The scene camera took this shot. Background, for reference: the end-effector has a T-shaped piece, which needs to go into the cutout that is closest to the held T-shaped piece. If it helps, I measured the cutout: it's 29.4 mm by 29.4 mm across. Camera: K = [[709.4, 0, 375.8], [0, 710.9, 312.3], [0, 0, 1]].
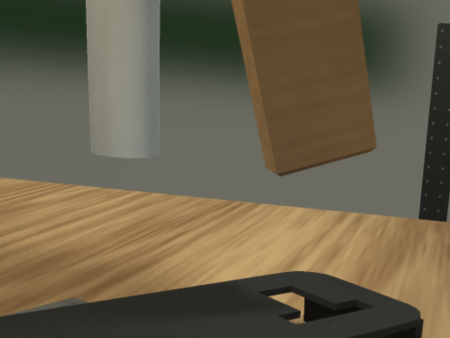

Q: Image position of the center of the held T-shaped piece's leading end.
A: [307, 154]
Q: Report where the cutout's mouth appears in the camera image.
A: [305, 301]
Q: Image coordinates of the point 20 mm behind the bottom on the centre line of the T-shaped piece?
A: [294, 80]
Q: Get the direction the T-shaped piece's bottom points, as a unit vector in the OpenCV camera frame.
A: [0.13, 0.87, 0.47]
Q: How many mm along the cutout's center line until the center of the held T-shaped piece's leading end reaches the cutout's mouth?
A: 42.4 mm
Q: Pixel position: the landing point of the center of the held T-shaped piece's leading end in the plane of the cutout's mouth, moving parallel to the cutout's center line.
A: [300, 299]
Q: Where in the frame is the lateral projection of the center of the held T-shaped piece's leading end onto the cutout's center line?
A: [312, 155]
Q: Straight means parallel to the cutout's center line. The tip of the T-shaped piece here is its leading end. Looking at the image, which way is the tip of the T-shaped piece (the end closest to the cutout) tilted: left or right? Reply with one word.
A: right
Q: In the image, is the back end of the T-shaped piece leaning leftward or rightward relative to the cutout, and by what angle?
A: Leftward, 13°
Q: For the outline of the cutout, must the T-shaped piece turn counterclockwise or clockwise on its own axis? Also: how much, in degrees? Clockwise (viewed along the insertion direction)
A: Counterclockwise, 16°
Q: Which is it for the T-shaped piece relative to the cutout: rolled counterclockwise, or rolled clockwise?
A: Clockwise
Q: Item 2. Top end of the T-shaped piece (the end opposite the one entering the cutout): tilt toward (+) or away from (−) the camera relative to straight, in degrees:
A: 9°
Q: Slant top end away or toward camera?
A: away
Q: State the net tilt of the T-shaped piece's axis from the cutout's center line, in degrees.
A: 16°
